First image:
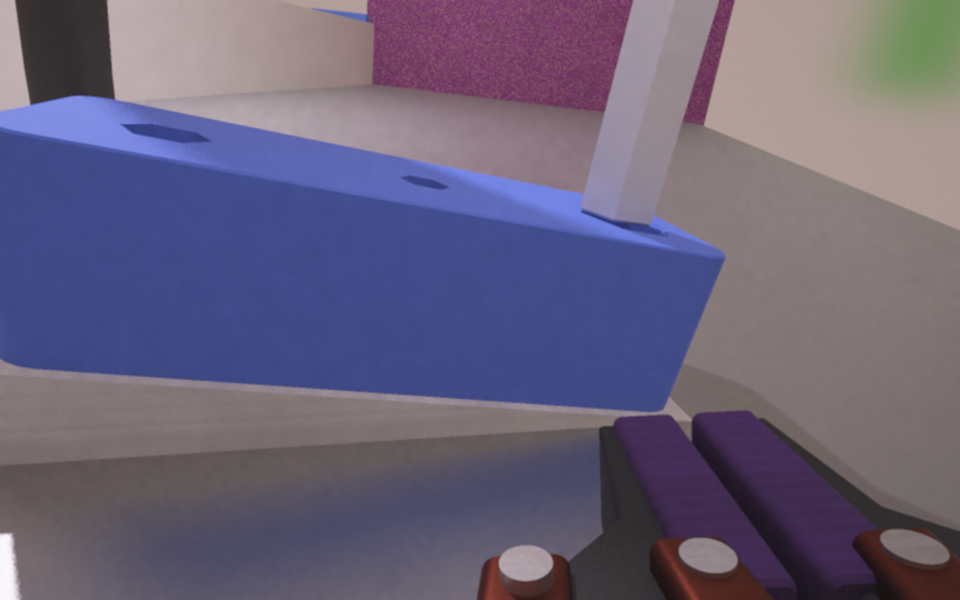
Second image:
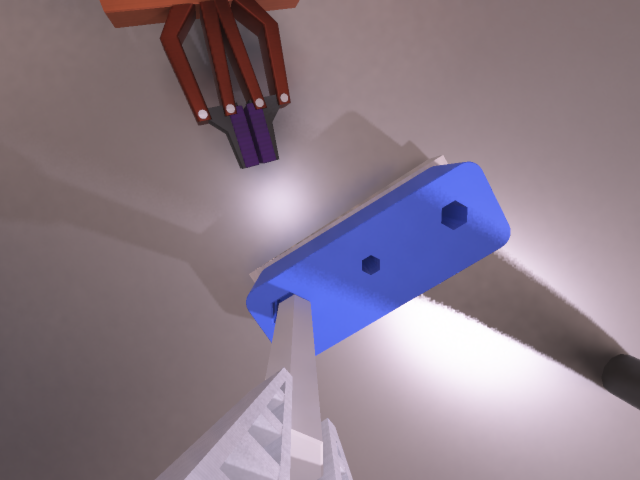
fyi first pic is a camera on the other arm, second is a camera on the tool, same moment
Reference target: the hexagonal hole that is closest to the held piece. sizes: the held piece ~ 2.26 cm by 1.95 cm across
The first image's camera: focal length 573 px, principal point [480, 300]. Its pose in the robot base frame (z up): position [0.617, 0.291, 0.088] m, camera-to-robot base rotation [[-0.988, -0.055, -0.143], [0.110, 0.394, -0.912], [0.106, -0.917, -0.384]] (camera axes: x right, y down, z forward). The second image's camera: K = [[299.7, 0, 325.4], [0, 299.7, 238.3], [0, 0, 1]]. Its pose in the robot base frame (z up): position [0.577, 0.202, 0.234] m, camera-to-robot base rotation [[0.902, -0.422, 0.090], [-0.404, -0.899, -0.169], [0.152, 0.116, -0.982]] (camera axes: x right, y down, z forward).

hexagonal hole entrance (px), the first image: [624, 220]
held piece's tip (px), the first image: [615, 215]
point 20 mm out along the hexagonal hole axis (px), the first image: [648, 150]
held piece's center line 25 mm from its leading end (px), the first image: [640, 125]
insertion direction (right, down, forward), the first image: [-0.23, 0.91, 0.35]
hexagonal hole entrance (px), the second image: [290, 313]
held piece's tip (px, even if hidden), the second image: [295, 310]
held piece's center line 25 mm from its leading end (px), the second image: [294, 329]
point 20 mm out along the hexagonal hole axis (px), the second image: [288, 328]
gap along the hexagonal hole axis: 1.0 mm
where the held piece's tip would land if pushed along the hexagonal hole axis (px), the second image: [295, 310]
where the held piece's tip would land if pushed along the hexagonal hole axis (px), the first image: [614, 218]
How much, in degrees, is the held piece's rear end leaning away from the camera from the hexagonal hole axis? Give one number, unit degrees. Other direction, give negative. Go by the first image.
-0.9
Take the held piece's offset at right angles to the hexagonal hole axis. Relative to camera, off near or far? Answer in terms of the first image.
Near
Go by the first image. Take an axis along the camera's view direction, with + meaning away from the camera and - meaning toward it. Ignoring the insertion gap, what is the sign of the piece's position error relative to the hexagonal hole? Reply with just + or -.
-
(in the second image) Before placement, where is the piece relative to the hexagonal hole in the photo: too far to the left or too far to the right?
It's too far to the right.
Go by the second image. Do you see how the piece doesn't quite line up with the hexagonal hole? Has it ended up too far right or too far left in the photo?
It's ended up too far right.
